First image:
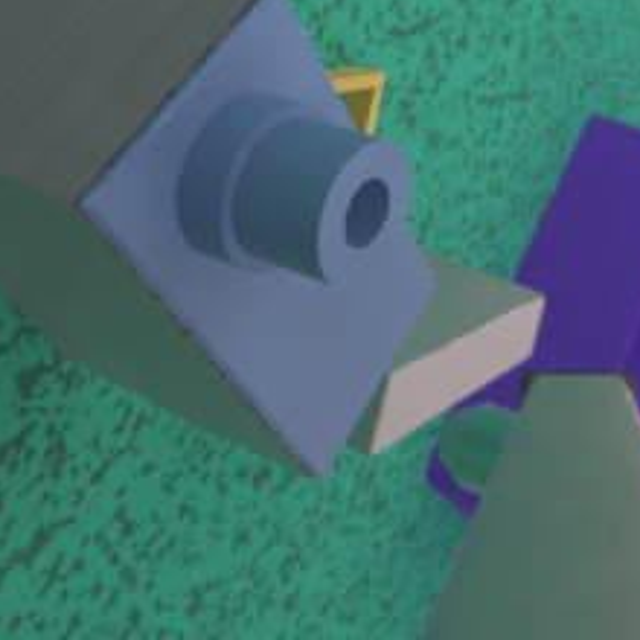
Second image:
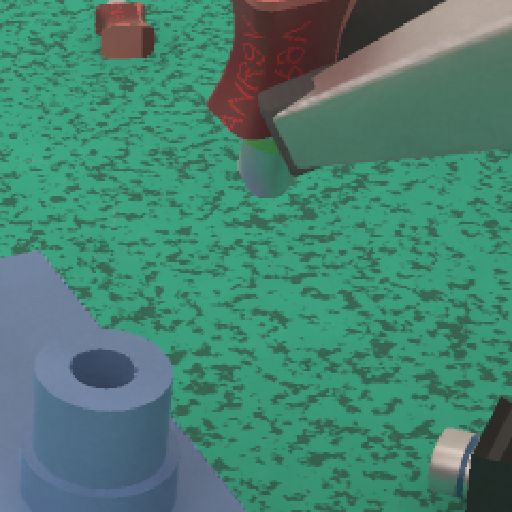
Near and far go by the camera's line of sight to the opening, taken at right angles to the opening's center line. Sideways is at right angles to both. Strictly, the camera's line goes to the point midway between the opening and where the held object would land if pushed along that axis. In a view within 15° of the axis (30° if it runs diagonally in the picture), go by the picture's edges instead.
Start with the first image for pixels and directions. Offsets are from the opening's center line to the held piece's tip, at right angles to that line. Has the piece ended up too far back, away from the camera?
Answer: No

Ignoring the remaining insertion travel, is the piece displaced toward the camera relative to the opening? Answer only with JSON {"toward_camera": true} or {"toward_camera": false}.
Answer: {"toward_camera": true}

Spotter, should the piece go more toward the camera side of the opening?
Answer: No

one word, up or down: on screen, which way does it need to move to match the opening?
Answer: up

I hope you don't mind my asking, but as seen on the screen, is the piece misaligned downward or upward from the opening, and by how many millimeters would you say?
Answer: Downward, 21 mm

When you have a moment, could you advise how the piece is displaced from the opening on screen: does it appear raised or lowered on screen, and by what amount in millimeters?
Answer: Lowered, 21 mm
